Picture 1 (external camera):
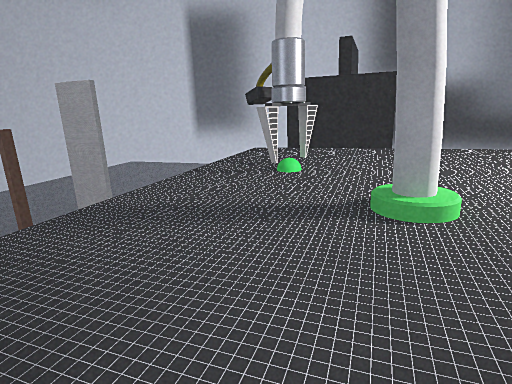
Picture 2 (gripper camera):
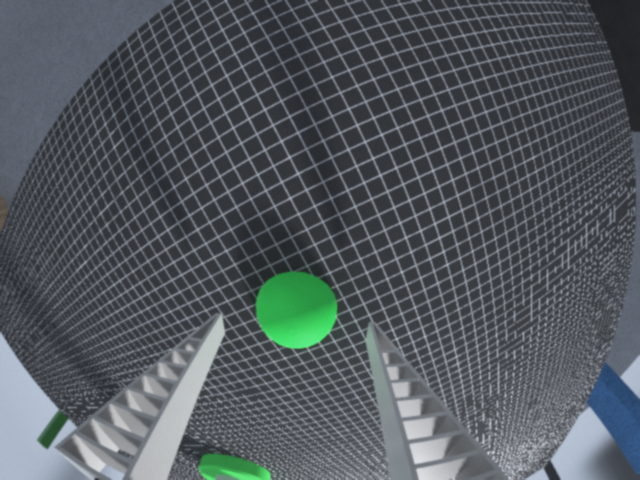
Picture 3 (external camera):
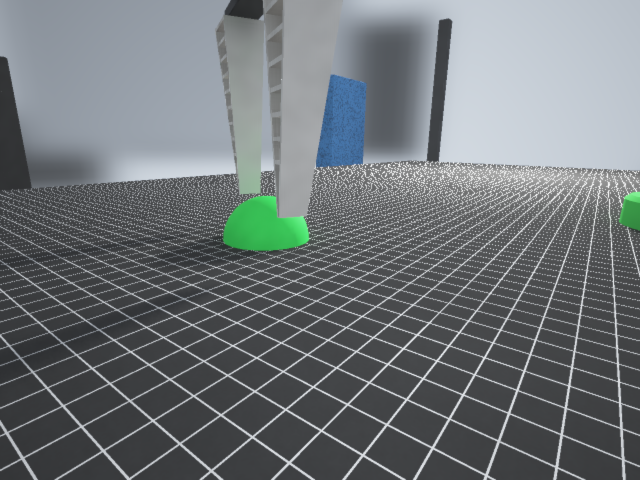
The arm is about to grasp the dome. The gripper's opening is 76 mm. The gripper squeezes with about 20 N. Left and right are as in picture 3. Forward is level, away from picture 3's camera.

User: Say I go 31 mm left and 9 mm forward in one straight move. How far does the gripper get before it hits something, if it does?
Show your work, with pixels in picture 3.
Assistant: Path of the gripper's tip: [267, 202] to [213, 199]
Height above the table: 20 mm to 20 mm
Nothing is in the way.
Answer: All the way
